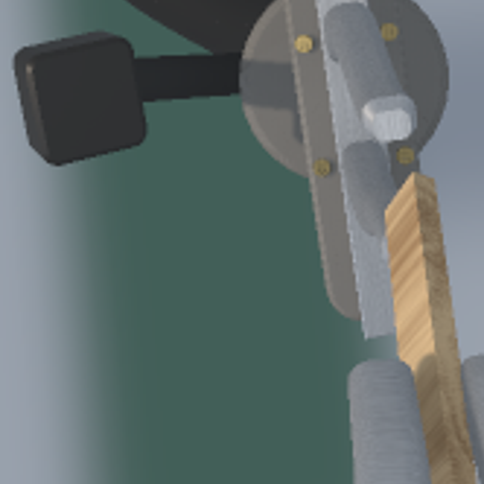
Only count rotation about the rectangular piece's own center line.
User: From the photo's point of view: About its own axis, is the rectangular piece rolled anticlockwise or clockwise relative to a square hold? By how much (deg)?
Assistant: 26.4° clockwise
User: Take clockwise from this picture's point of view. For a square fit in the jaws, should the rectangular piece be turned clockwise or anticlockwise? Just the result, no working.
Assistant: Anticlockwise
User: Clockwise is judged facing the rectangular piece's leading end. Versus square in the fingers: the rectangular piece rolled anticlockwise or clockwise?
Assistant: Anticlockwise
